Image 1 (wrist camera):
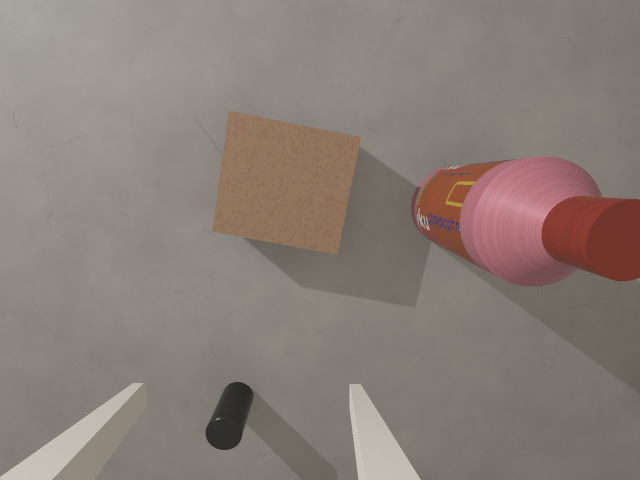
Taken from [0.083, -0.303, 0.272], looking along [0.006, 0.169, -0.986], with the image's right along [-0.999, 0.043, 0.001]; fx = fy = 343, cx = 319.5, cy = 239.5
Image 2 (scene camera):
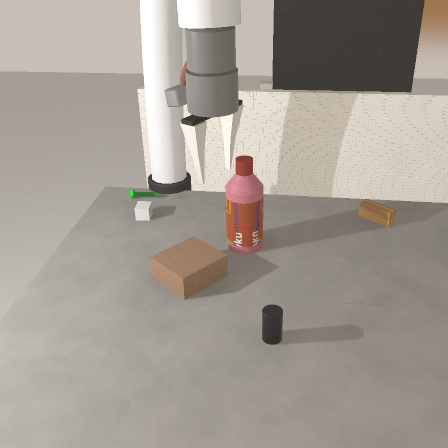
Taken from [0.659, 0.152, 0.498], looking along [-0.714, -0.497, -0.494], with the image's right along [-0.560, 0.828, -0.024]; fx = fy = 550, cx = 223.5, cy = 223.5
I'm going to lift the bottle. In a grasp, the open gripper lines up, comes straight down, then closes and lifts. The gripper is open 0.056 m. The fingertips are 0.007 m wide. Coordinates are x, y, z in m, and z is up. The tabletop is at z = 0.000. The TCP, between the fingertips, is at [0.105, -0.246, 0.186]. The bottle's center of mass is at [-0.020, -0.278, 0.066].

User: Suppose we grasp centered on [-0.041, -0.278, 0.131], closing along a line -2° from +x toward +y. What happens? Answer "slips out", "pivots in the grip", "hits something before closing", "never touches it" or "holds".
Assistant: hits something before closing
